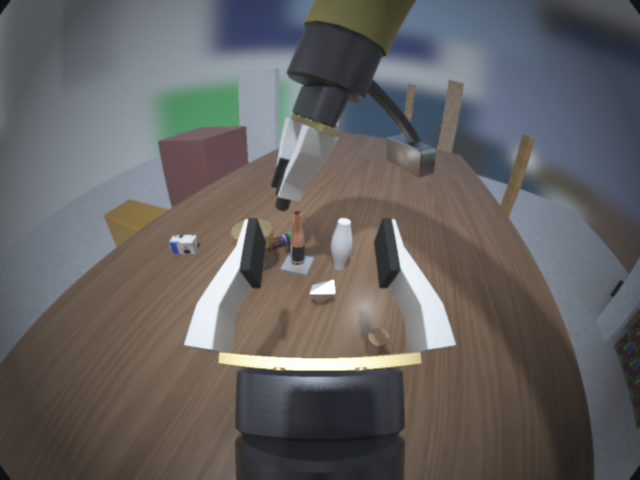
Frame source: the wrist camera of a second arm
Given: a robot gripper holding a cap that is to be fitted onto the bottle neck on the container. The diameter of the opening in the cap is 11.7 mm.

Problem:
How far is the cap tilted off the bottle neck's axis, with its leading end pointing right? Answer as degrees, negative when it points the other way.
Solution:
-14
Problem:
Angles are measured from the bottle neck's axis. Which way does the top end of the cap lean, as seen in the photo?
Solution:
Right
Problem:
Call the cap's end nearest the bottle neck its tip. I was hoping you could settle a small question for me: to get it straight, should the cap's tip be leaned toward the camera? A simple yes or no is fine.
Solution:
Yes
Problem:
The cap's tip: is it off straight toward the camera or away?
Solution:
Away, by 17°.
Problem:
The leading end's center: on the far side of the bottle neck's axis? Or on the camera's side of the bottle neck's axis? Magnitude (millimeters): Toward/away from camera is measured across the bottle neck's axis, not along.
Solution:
Can't tell exactly from this view: probably between 6.0 mm to the camera's side and 4.0 mm to the far side. I'd look again from closer, or from another side.
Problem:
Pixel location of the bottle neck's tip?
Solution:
(297,212)
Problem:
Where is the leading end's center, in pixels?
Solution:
(281,206)
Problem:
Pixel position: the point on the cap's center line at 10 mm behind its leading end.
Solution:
(283,199)
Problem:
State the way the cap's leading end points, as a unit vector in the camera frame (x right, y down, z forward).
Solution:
[-0.31, 0.60, 0.74]
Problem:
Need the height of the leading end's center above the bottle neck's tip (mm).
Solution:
10.2 mm
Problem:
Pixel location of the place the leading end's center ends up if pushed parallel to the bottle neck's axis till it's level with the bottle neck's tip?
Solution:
(282,214)
